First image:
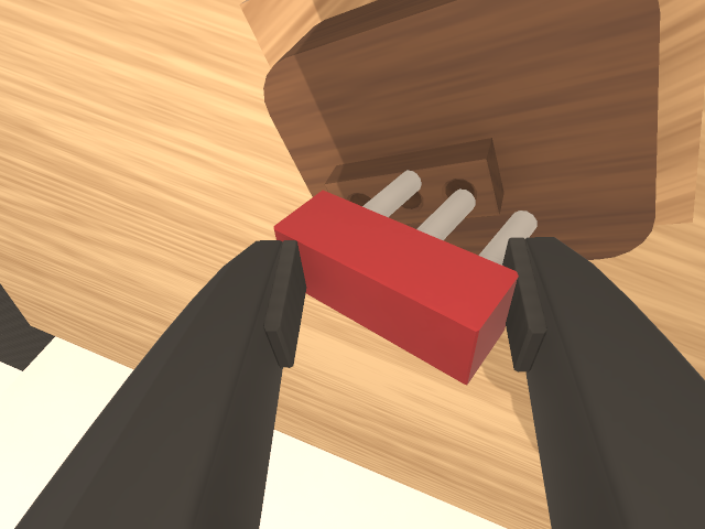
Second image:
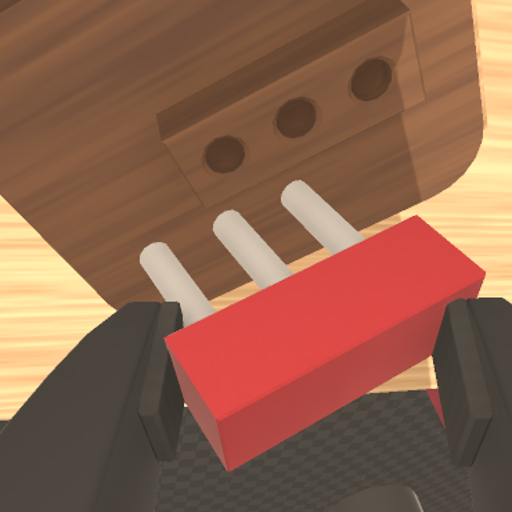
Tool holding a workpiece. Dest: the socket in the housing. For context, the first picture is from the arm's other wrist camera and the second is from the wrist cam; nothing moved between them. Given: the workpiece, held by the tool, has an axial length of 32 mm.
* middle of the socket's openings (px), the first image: (407, 200)
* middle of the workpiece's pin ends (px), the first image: (464, 200)
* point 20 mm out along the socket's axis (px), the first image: (381, 260)
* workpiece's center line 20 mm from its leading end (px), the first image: (407, 258)
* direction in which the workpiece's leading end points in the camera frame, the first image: [0.62, -0.57, 0.54]
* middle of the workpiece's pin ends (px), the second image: (226, 223)
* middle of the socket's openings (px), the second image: (297, 121)
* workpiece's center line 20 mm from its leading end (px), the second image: (300, 308)
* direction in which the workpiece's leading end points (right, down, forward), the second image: [-0.51, -0.67, 0.54]
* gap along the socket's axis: 9 mm
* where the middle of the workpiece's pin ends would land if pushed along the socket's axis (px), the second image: (216, 189)
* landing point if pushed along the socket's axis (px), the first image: (471, 174)
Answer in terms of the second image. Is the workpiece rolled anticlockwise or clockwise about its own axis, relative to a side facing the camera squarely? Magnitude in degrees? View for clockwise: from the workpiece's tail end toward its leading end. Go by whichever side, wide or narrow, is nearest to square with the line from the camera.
25° clockwise
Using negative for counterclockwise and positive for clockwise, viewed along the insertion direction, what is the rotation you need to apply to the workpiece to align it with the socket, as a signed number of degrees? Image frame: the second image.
-19°
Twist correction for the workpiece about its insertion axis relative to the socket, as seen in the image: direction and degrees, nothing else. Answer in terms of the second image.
counterclockwise 19°
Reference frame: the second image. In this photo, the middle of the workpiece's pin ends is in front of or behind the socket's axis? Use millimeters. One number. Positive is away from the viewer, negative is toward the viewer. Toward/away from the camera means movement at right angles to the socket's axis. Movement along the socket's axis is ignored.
5
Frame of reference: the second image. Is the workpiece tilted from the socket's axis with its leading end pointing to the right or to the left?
left
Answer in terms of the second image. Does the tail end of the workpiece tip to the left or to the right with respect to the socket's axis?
right
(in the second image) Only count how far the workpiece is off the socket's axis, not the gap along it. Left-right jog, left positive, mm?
-15 mm
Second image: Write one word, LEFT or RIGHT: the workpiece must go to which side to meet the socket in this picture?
RIGHT
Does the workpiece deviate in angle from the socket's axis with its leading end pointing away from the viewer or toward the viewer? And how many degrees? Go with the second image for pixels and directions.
7° toward
